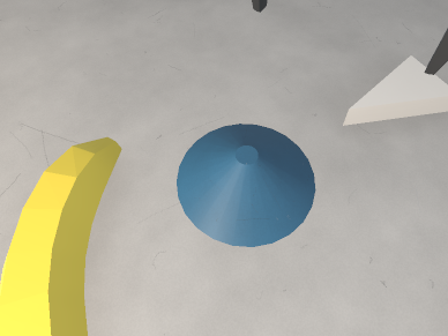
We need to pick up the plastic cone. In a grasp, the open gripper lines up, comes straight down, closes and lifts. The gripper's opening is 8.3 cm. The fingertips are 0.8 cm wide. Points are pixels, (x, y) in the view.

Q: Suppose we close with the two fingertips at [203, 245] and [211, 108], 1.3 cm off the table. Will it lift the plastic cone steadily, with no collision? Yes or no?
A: No
